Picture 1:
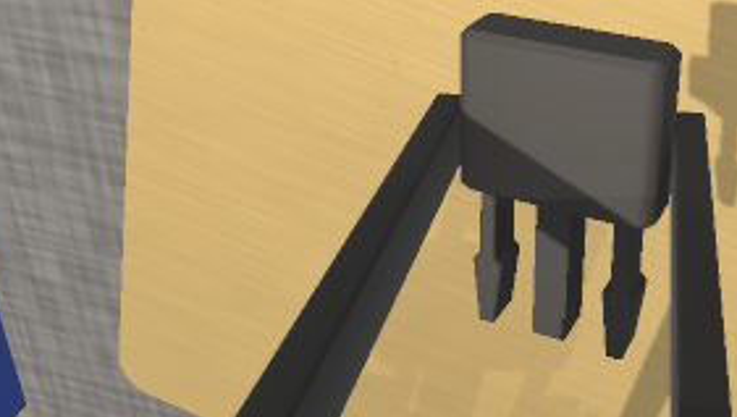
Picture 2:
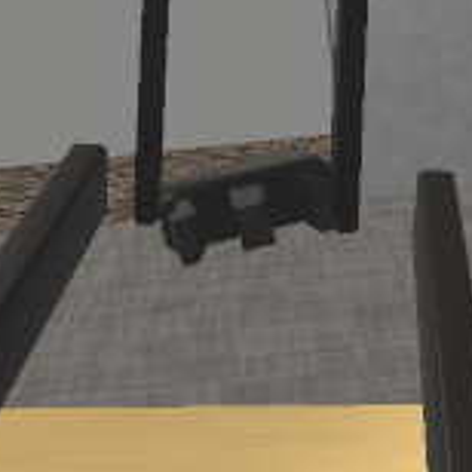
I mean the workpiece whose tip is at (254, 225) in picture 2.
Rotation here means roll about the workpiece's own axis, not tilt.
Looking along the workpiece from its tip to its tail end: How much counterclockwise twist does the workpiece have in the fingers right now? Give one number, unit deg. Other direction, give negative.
+16.1
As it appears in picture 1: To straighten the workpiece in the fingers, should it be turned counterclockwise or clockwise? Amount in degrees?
counterclockwise, 16.1 degrees
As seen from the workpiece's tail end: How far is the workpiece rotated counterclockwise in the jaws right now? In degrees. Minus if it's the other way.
-16.1
